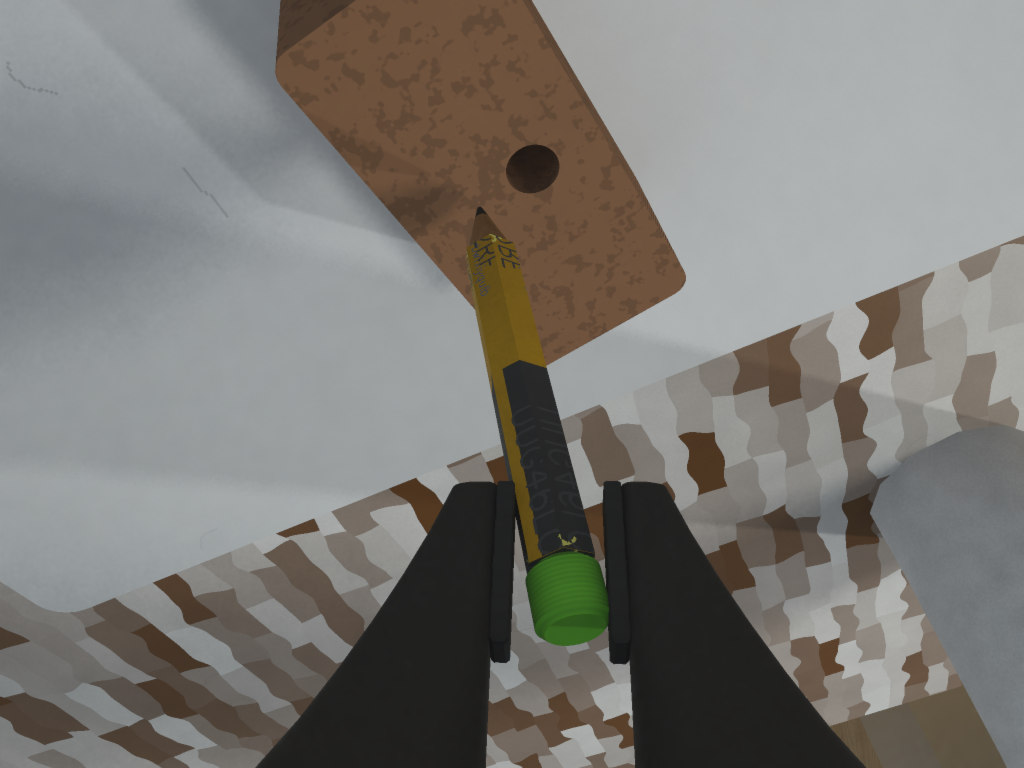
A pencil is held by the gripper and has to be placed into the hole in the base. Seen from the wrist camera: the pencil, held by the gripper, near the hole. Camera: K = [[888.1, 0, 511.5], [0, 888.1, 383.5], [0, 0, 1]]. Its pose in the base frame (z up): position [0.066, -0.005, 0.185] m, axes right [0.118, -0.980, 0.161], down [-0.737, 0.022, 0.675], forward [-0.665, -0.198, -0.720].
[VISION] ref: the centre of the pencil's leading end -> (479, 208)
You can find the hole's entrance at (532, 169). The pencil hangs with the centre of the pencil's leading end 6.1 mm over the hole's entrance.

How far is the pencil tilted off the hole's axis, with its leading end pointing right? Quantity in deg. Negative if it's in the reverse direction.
1
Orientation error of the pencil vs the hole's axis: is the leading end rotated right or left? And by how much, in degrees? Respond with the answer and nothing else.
right, 1 deg
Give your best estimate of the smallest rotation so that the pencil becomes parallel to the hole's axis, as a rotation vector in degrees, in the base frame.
[0, 4, 0]
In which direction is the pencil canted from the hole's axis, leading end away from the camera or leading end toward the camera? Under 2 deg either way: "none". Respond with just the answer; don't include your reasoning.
toward
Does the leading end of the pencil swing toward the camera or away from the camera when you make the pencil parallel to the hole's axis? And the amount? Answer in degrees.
away, 3 deg
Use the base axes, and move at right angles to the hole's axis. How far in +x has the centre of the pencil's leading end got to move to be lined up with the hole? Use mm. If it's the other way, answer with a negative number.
5.0
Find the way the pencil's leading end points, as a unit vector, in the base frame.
[0.06, 0.01, -1.00]
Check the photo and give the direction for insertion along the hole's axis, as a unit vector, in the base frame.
[0.00, 0.00, -1.00]
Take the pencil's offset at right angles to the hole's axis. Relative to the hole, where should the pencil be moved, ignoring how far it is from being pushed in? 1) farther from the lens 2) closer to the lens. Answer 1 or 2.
2
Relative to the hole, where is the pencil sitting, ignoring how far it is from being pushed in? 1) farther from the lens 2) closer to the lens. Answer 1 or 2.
1
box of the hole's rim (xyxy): [506, 144, 559, 193]
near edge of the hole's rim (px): (526, 146)
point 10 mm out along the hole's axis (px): (542, 197)
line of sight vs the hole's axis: 31 deg
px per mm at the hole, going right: 5.4
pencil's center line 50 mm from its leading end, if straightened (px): (526, 395)
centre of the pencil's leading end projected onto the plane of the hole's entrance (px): (475, 191)
